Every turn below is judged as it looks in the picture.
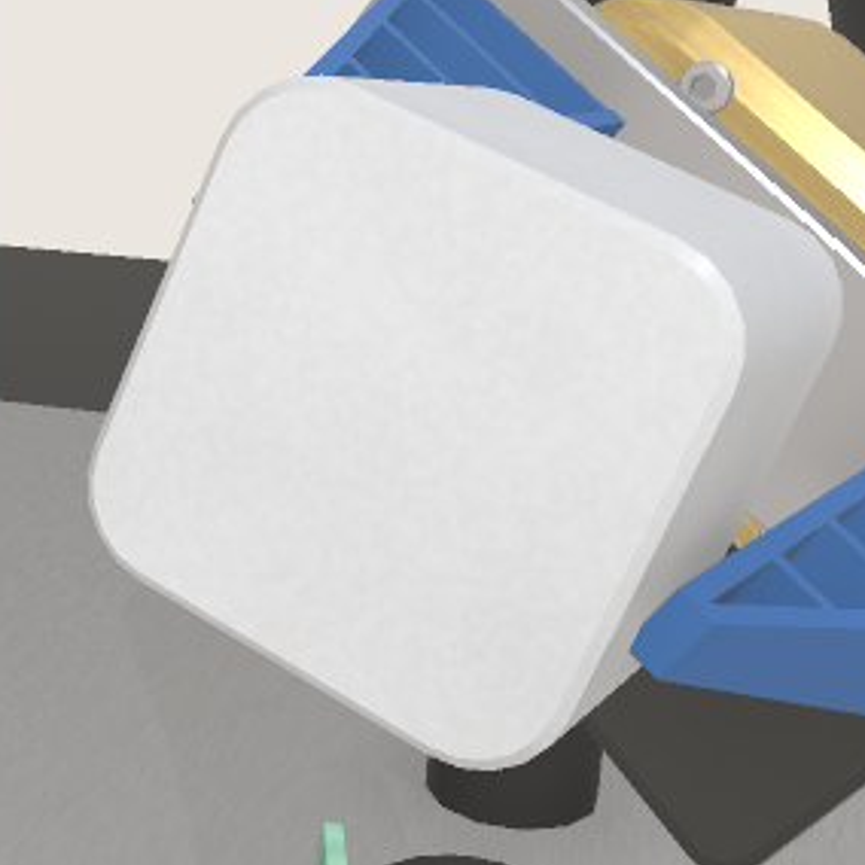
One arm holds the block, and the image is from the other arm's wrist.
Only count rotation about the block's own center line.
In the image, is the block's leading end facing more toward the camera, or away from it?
Toward
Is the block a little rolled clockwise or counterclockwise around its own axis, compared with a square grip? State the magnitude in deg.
17 degrees counterclockwise
